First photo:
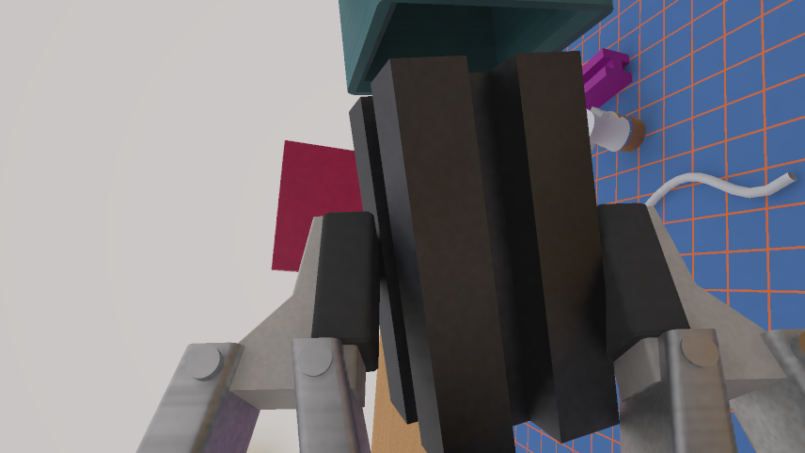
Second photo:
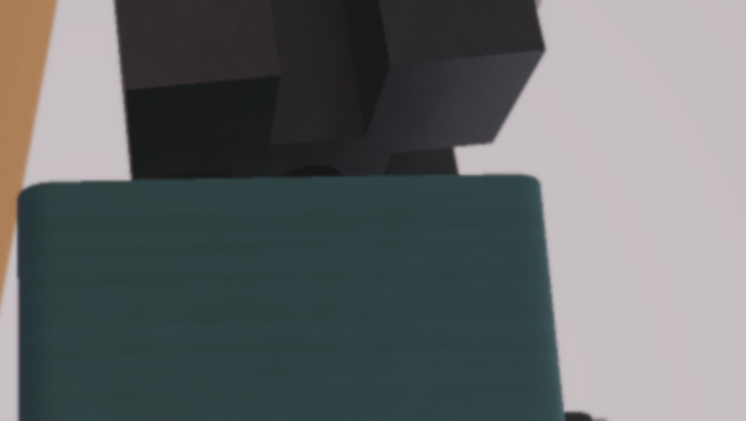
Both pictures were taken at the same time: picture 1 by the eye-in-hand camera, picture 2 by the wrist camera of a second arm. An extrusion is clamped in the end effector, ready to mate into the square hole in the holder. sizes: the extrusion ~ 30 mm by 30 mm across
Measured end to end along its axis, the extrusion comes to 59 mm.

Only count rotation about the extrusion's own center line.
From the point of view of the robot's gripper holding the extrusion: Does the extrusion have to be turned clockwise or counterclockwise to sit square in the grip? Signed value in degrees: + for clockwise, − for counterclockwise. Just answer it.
-19
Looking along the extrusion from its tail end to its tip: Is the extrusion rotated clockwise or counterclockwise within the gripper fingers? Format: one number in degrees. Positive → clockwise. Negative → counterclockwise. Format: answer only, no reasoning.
+19
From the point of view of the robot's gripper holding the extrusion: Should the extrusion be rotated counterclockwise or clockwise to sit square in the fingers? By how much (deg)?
counterclockwise, 19°
